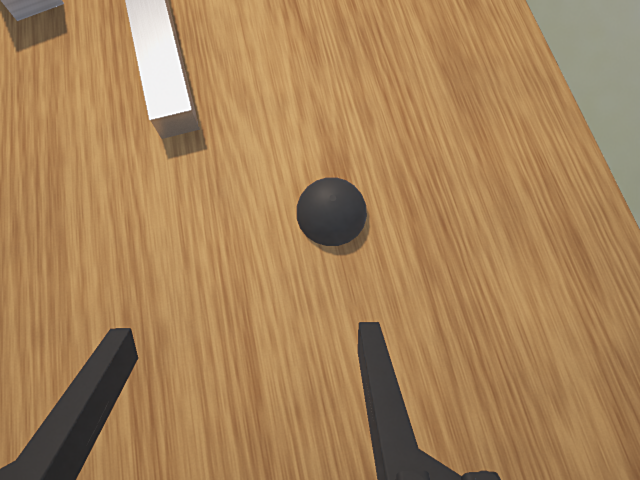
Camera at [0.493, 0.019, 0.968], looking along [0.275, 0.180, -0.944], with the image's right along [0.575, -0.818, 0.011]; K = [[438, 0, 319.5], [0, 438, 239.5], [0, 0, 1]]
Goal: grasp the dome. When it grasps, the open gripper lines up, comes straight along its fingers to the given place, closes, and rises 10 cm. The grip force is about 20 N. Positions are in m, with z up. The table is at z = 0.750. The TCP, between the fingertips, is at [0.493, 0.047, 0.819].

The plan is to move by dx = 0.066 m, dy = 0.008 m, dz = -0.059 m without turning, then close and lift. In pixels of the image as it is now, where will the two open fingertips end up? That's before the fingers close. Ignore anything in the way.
[259, 237] and [405, 234]

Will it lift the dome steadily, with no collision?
No.

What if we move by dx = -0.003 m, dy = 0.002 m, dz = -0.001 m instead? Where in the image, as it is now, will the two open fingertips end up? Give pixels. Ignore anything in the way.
[125, 349] and [348, 343]

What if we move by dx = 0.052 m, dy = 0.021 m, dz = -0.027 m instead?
[205, 221] and [376, 218]
